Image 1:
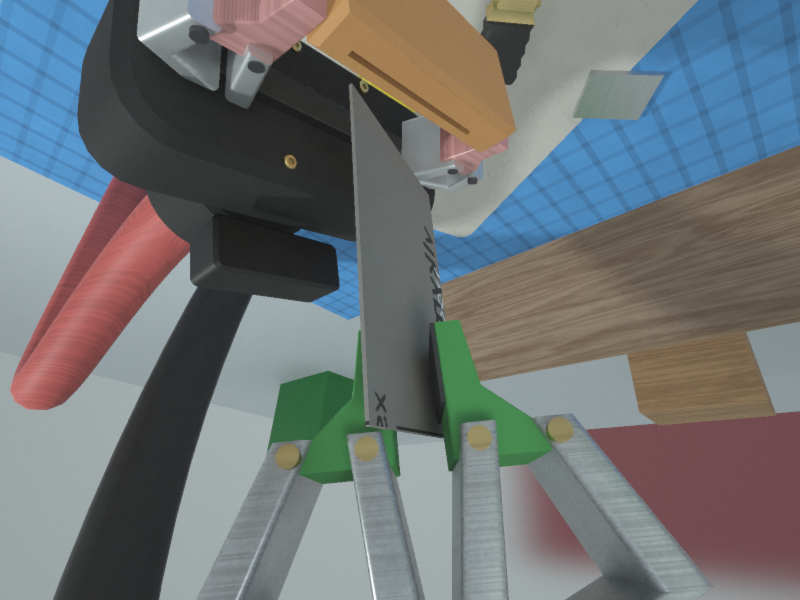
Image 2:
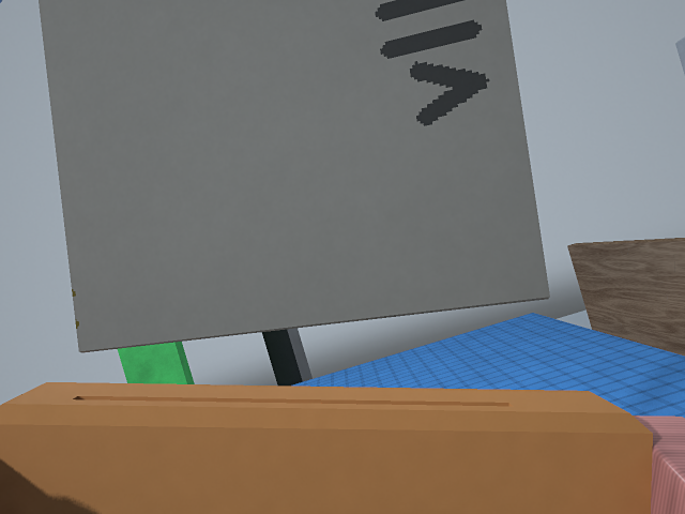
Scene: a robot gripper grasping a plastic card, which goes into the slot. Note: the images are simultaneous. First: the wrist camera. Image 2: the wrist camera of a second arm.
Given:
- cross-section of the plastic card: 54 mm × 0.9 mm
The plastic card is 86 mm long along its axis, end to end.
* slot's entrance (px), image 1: (418, 99)
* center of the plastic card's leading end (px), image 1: (395, 148)
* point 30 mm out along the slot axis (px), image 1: (435, 187)
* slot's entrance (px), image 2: (295, 401)
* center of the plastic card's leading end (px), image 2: (288, 328)
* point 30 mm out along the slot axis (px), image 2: (300, 163)
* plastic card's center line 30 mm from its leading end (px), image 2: (253, 56)
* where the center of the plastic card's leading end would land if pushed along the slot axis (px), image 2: (286, 427)
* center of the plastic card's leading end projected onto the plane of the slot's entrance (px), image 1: (391, 120)
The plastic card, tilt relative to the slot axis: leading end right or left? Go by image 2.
right
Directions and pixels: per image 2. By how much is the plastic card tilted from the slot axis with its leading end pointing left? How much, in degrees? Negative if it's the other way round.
-9
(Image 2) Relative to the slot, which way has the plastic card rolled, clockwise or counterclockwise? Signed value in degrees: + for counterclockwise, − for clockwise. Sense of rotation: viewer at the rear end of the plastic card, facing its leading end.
-19
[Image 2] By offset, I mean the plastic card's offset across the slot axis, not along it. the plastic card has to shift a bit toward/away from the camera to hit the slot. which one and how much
away, 11.4 mm
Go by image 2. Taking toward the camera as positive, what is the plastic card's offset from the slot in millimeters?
11.4 mm
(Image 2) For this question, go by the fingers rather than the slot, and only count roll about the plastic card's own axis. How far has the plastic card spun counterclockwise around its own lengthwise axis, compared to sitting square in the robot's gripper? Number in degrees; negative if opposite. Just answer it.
23
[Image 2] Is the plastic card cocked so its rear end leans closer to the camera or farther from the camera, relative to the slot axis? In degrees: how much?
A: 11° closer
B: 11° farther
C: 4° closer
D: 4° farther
D
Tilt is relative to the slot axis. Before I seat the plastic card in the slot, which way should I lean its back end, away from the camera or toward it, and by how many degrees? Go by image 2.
Toward the camera, by 4 degrees.
